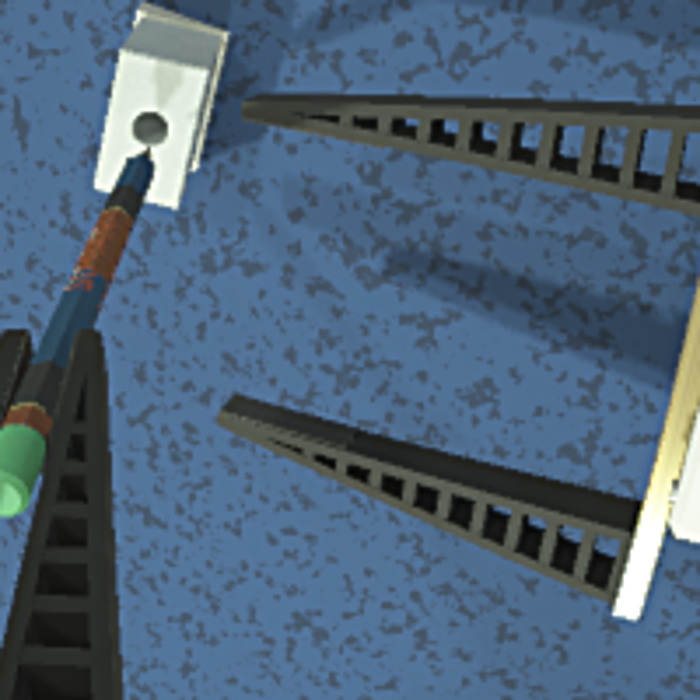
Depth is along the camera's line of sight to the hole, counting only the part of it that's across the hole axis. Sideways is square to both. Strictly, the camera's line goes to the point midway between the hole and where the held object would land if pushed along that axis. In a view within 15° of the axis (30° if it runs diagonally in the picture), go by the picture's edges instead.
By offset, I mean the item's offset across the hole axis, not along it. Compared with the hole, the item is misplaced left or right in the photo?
Right
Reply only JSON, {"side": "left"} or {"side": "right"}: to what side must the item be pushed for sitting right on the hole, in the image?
{"side": "left"}
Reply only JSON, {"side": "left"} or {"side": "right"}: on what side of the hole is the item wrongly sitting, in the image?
{"side": "right"}
